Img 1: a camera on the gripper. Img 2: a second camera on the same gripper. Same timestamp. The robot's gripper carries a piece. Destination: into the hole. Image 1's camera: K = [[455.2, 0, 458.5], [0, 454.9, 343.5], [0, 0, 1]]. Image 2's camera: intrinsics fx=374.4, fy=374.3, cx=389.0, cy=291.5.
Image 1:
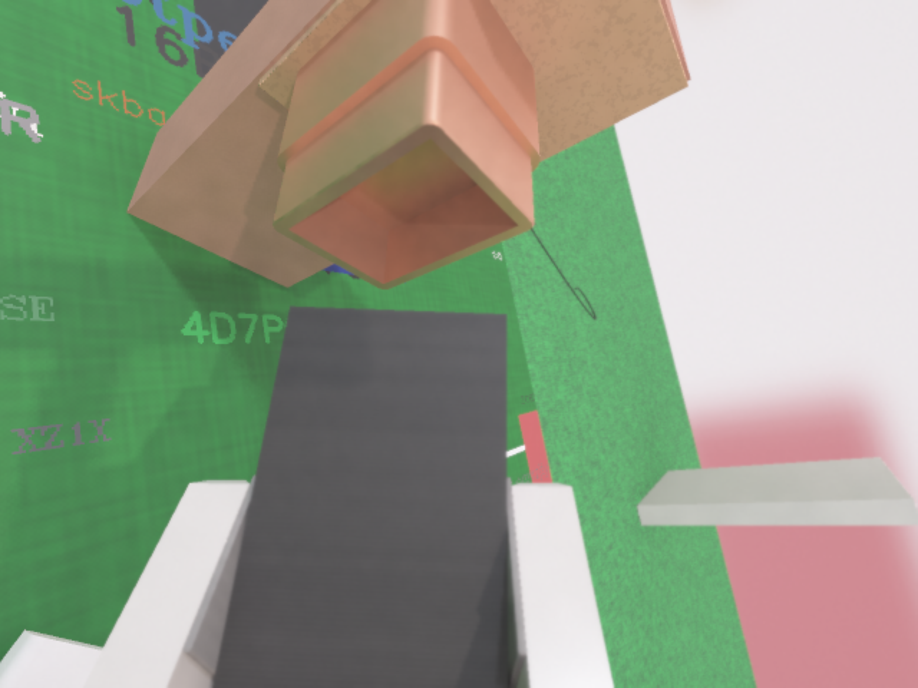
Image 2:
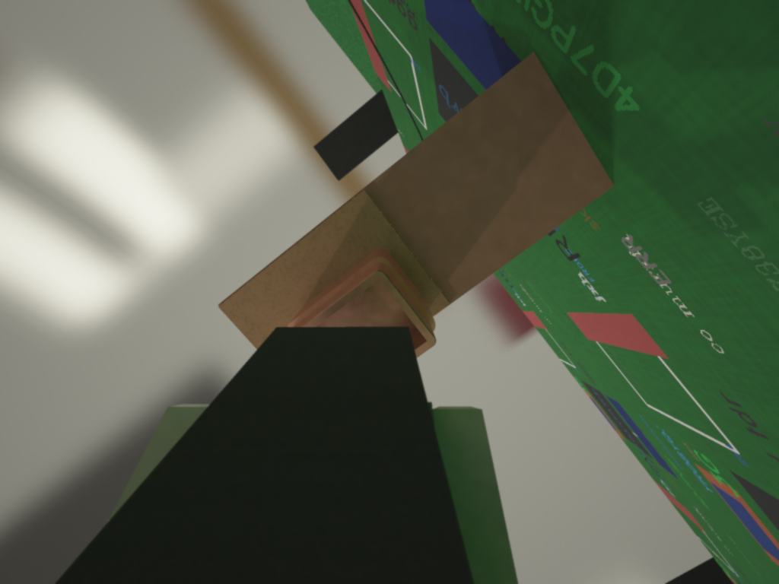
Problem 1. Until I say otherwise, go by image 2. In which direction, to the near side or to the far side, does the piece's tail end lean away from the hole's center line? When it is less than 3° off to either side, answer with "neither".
neither

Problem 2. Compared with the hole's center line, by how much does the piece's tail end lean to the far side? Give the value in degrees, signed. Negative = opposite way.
-1

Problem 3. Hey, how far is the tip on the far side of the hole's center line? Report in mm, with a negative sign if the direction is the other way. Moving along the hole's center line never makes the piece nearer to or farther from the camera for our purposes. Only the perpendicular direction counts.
-2

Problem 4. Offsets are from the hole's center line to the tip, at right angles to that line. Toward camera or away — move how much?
2 mm away from the camera.

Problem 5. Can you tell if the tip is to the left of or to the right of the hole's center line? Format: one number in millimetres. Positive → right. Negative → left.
-3

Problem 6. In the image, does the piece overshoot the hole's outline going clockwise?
Yes.

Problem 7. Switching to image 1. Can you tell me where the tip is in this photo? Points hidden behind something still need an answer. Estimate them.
(405, 338)

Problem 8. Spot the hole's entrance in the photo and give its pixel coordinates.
(401, 227)

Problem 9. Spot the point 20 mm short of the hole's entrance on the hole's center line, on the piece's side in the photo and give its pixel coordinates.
(394, 311)

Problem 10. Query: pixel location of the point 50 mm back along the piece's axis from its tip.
(378, 638)

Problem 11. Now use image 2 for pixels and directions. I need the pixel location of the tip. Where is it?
(343, 367)

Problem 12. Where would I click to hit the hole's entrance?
(357, 344)

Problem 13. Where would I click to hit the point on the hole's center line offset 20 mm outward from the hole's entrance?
(353, 368)

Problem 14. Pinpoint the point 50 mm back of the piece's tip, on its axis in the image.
(315, 498)

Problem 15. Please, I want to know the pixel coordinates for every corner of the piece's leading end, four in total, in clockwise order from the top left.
(276, 326), (408, 326), (407, 405), (281, 406)

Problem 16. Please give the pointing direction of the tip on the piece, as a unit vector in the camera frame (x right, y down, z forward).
[-0.03, -0.22, 0.98]

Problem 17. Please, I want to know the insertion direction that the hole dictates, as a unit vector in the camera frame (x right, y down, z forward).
[-0.01, -0.23, 0.97]

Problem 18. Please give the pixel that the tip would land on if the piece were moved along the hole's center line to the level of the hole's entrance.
(351, 337)

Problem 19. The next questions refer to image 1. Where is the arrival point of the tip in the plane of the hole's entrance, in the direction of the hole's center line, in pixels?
(413, 235)

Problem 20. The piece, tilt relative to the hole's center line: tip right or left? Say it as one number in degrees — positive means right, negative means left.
1

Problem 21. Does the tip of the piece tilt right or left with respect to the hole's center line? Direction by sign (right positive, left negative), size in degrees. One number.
1
